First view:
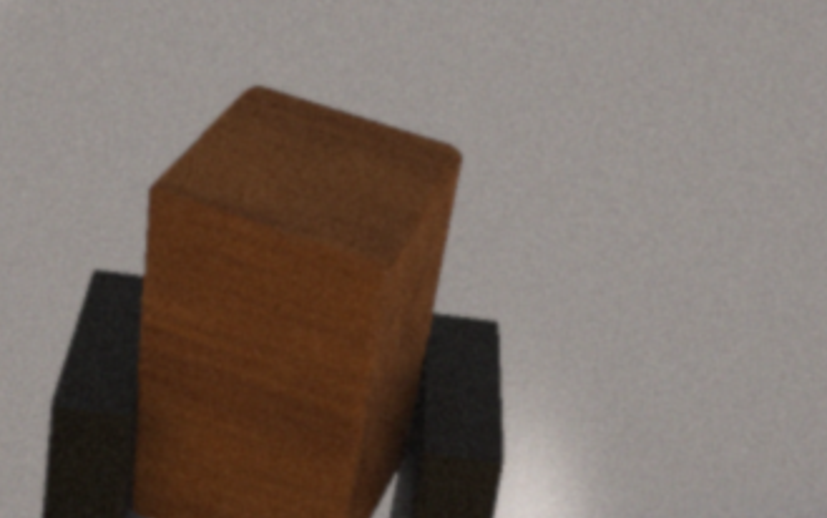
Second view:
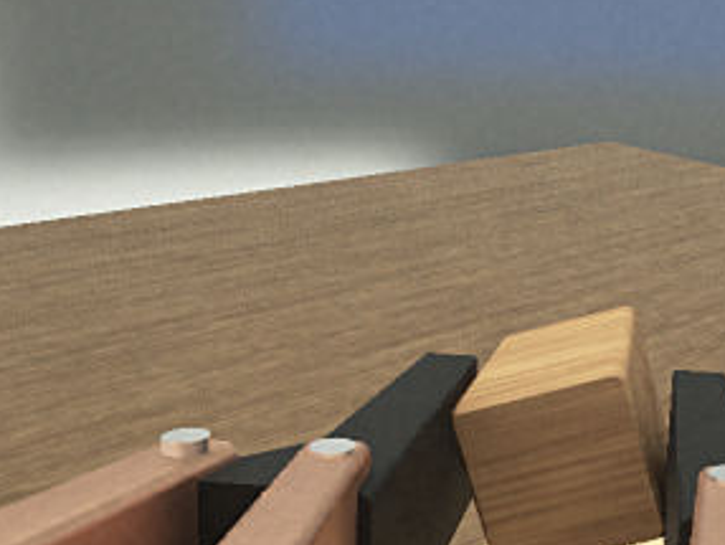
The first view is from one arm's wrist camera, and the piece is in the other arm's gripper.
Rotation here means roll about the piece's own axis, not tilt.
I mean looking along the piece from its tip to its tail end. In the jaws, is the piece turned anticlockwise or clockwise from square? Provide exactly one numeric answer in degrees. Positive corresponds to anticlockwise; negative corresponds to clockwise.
-18
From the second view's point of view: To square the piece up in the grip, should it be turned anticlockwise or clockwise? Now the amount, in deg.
Clockwise, 18 degrees
